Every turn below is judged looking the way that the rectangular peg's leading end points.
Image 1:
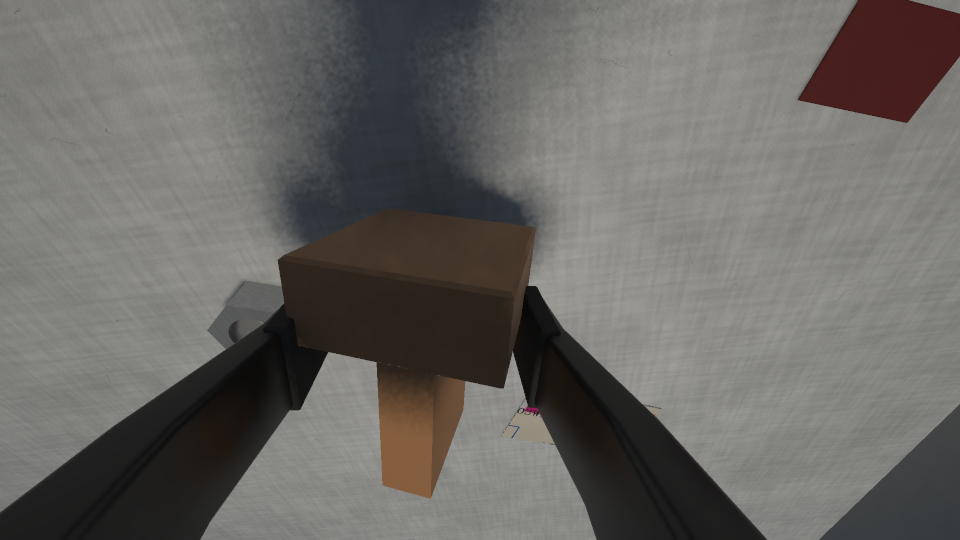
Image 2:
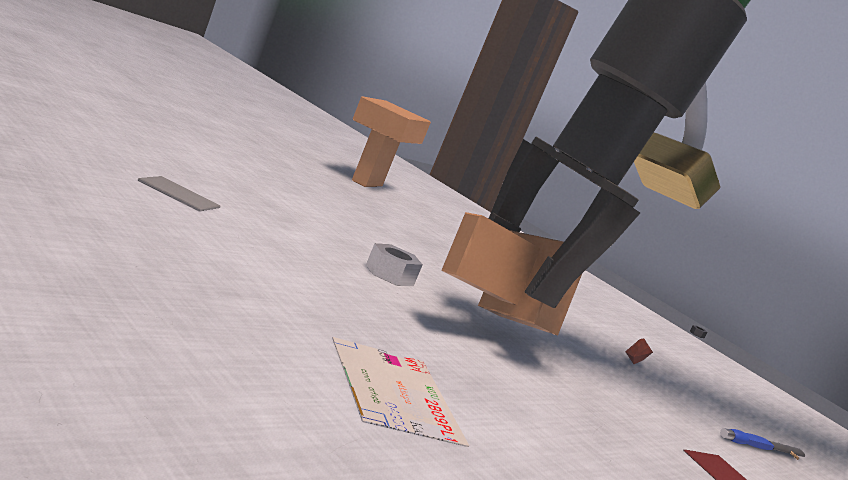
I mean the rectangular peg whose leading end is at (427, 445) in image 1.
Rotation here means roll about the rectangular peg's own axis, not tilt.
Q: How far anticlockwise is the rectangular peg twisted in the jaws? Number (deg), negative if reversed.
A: -18

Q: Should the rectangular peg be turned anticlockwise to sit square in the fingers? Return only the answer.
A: Yes
